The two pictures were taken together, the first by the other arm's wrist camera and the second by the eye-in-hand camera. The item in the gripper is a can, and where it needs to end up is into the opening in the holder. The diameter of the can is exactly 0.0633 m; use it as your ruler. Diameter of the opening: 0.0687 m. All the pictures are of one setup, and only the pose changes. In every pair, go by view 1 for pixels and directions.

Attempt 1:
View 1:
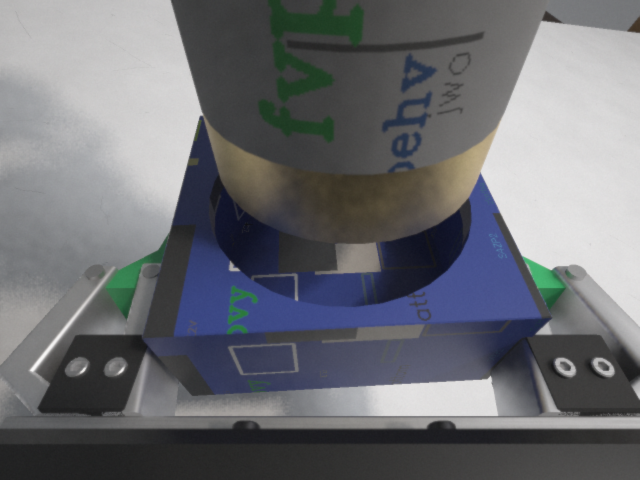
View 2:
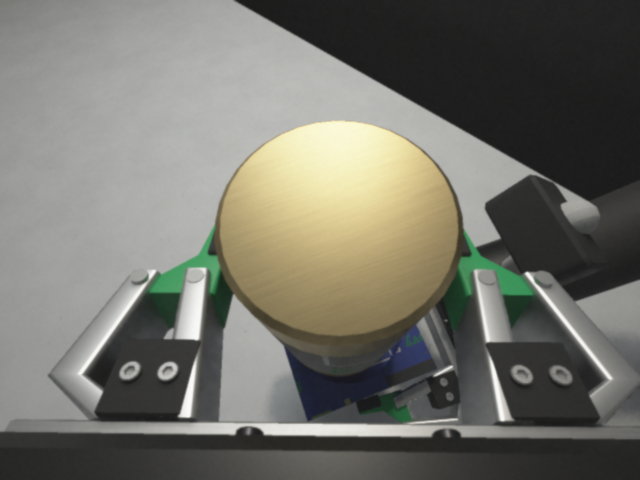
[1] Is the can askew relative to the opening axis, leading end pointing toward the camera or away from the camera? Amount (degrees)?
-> toward, 2°
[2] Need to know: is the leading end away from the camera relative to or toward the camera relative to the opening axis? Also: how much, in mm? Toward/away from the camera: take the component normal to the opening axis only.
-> away, 4 mm
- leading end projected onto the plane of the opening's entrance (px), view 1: (343, 182)

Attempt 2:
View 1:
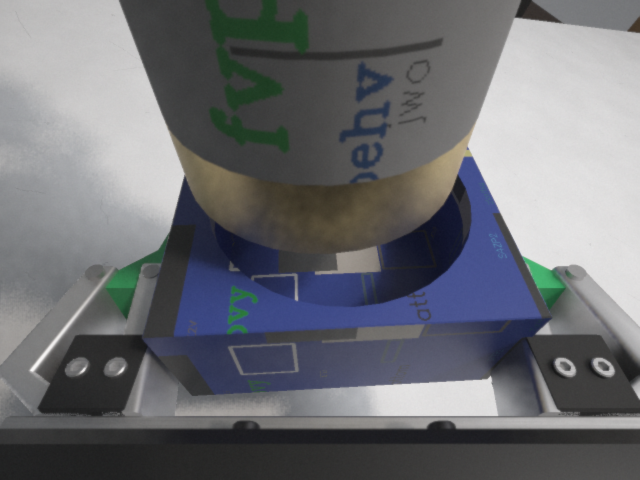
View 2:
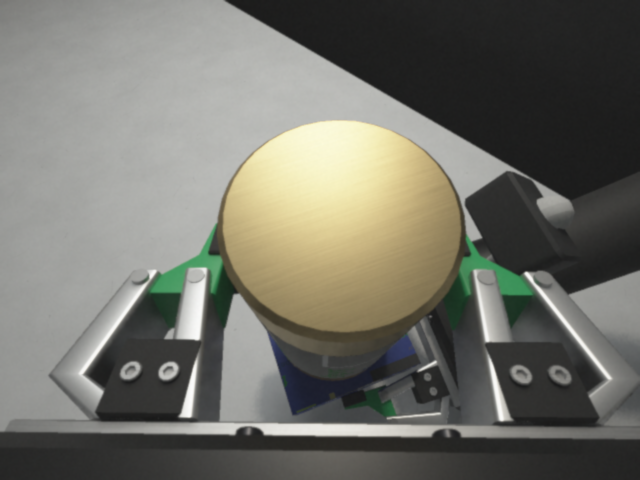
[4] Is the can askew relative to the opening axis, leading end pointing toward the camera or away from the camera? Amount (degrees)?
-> 0°
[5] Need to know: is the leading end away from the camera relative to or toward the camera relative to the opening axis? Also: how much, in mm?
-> away, 1 mm
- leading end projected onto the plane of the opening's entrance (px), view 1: (320, 189)

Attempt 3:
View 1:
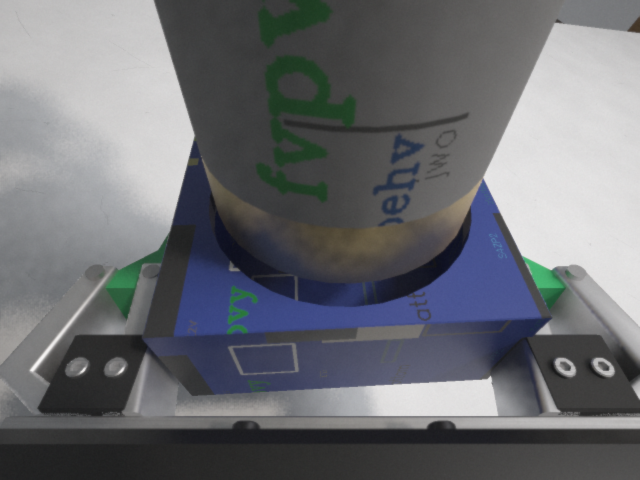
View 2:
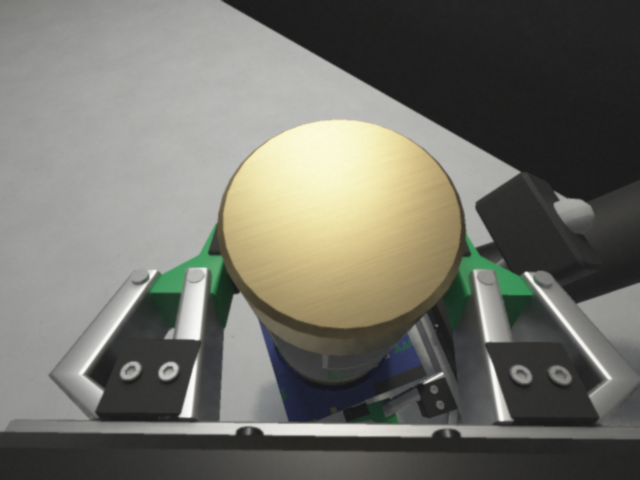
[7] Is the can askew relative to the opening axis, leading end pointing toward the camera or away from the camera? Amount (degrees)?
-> 0°
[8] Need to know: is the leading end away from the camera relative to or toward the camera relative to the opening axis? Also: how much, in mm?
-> 0 mm
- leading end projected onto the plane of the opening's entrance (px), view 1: (339, 192)
